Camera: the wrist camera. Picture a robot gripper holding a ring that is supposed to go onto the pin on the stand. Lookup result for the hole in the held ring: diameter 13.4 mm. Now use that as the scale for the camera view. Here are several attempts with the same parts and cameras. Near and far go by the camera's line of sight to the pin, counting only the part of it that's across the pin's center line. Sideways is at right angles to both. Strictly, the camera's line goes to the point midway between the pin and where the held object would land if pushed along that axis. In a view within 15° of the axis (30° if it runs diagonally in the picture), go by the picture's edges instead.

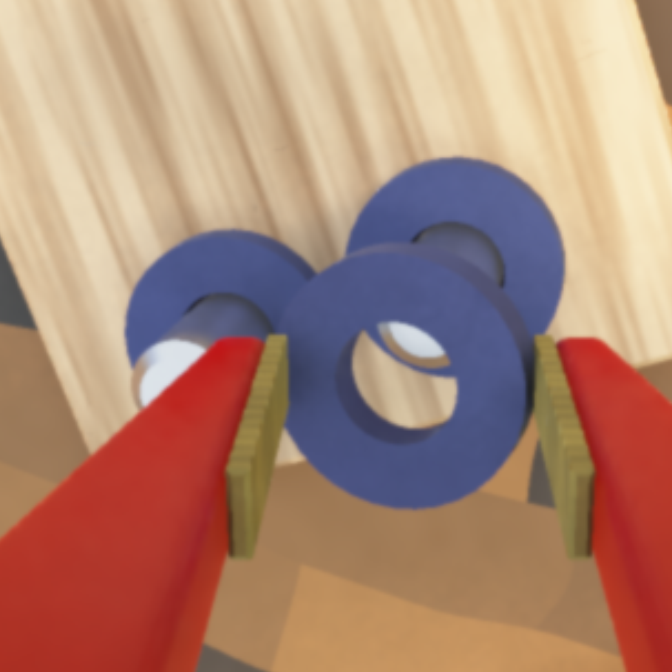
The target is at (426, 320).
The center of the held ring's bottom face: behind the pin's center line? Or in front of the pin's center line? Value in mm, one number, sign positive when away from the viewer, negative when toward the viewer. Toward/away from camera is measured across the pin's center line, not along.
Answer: +2
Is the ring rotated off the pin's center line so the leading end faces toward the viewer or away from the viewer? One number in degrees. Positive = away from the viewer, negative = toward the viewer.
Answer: -4
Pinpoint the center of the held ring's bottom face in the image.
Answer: (411, 369)
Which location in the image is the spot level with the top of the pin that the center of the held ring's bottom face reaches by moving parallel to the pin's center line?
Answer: (424, 342)
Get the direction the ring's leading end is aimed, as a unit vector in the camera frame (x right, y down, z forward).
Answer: [0.31, -0.30, 0.90]

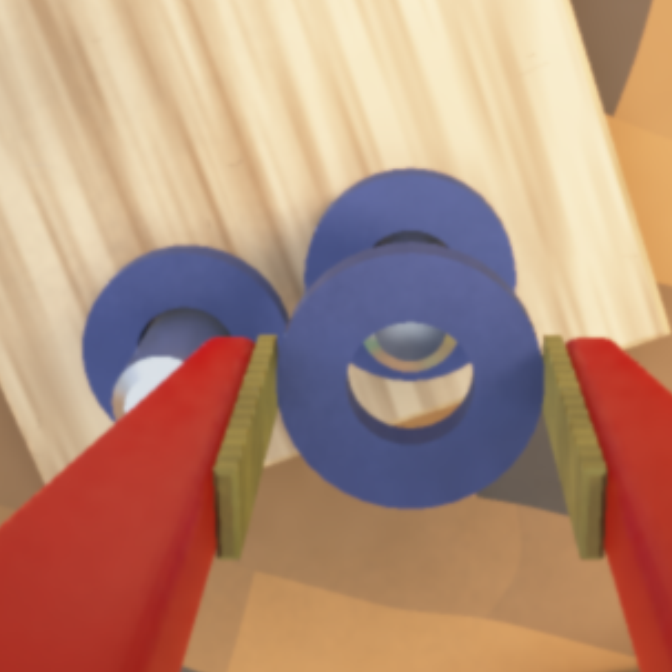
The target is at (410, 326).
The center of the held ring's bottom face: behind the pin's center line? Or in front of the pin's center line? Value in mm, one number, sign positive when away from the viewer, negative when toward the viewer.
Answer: 0
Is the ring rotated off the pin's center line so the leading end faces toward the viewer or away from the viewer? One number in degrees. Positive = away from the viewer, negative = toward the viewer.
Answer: 0
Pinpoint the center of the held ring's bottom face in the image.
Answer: (410, 369)
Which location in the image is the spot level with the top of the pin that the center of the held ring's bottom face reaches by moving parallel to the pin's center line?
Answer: (410, 326)
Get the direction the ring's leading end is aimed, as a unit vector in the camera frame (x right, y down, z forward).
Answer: [0.00, -0.31, 0.95]

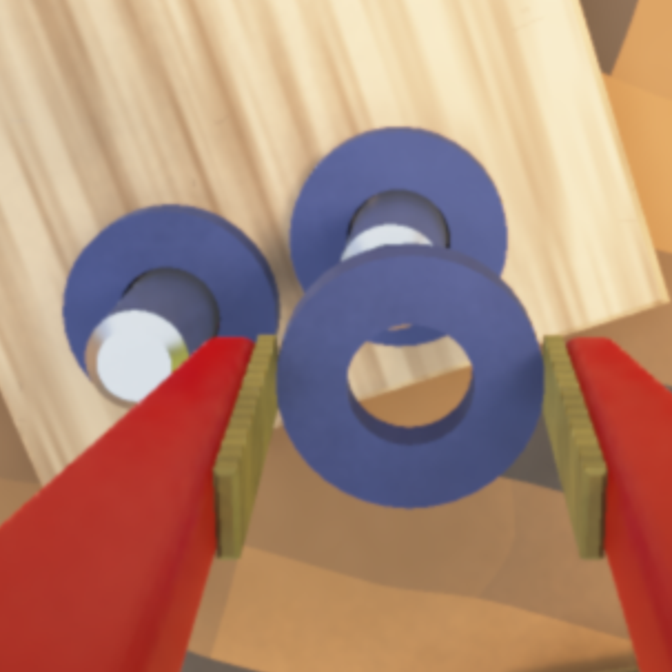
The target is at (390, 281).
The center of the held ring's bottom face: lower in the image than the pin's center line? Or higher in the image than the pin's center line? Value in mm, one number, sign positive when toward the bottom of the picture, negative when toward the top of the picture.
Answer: +7
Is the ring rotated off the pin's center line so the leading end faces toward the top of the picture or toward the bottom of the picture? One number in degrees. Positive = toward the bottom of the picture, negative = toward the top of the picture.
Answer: -3
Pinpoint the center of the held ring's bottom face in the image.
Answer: (409, 368)
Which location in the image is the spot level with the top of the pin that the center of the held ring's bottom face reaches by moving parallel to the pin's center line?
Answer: (413, 338)
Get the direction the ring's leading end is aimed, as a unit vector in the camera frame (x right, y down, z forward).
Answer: [-0.02, -0.34, 0.94]

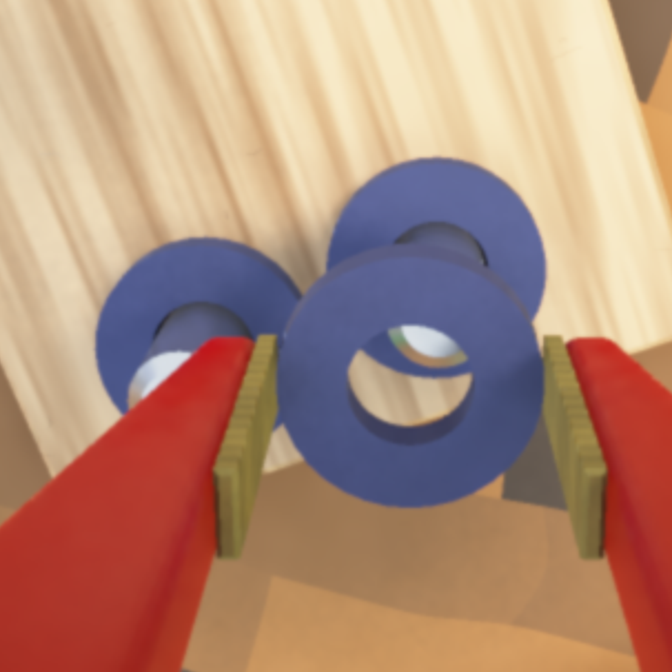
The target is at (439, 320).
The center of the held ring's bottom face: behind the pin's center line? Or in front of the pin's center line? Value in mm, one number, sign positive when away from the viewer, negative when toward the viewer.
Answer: +3
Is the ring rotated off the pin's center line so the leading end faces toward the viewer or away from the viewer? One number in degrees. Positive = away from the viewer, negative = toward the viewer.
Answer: -3
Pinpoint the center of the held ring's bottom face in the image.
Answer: (410, 368)
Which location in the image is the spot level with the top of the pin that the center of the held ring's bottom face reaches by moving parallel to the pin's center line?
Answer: (410, 343)
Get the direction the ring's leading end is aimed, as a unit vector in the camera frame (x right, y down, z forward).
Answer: [0.00, -0.36, 0.93]

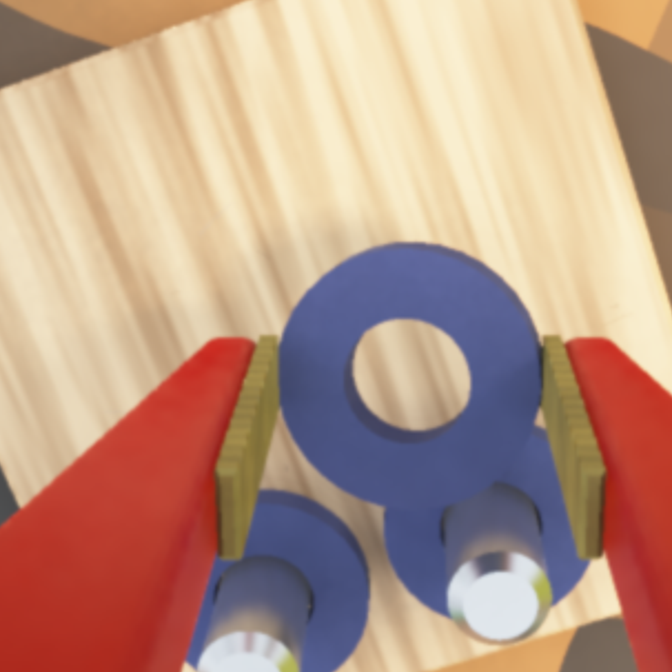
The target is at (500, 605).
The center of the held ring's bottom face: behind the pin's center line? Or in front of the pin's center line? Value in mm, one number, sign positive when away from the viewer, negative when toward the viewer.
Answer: -31
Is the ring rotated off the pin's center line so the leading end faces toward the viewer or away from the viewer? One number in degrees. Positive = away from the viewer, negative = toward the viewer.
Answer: +5
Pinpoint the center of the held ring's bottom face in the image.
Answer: (414, 370)
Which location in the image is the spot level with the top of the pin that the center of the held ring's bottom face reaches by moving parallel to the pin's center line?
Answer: (414, 357)
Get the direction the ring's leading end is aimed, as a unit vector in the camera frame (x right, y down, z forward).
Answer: [0.16, -0.24, 0.96]

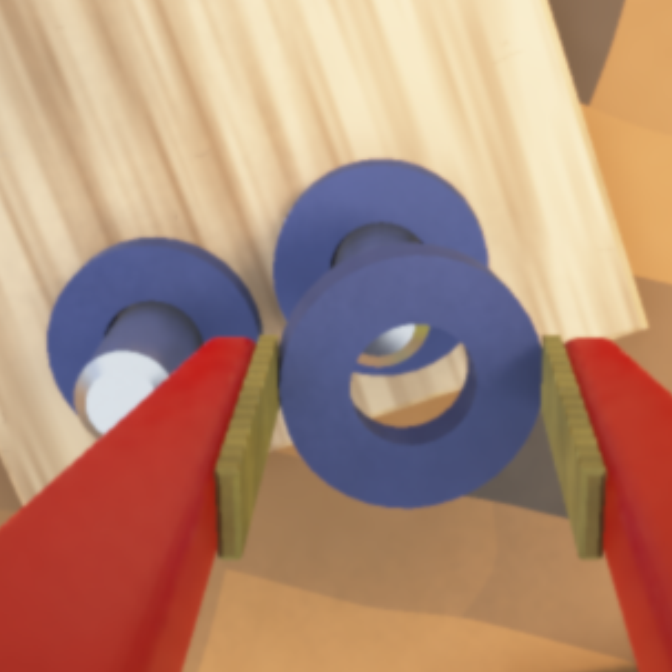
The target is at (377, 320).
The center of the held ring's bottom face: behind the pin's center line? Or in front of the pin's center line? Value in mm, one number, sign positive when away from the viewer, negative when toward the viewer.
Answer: +2
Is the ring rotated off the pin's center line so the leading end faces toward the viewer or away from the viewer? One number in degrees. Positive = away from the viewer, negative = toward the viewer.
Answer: -1
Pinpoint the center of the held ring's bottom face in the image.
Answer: (405, 368)
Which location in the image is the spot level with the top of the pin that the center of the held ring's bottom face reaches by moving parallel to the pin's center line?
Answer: (406, 334)
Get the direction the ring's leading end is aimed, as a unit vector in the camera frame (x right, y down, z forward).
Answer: [-0.16, -0.34, 0.93]

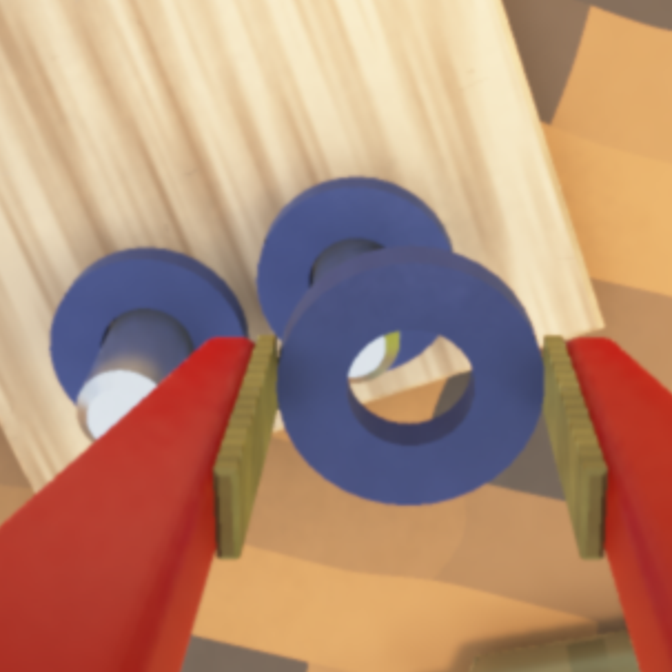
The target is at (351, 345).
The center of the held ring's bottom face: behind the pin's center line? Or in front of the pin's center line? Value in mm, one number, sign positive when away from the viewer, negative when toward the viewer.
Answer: -10
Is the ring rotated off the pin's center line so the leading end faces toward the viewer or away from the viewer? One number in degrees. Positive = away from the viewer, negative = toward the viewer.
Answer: -1
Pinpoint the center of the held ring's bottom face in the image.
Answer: (409, 367)
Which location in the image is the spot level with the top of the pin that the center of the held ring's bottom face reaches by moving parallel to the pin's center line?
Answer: (409, 277)
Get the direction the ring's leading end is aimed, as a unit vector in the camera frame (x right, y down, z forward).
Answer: [-0.03, -0.43, 0.90]

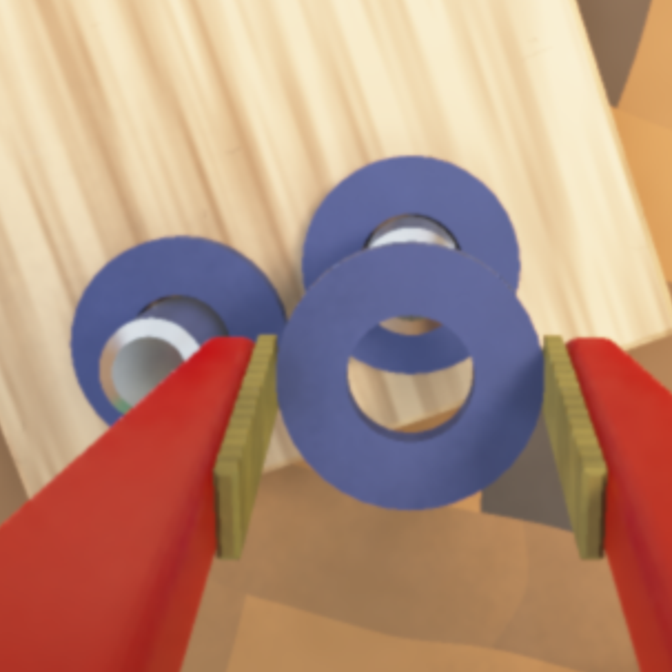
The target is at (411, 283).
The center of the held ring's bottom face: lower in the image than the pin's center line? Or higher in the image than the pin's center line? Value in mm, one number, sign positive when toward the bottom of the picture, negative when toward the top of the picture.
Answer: +8
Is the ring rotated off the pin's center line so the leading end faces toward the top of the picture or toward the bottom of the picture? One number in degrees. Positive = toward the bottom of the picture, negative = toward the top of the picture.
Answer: 0
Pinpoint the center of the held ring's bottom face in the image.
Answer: (410, 371)
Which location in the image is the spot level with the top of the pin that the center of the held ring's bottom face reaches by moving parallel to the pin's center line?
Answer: (410, 357)
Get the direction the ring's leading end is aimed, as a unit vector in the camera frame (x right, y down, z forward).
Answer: [0.00, -0.16, 0.99]
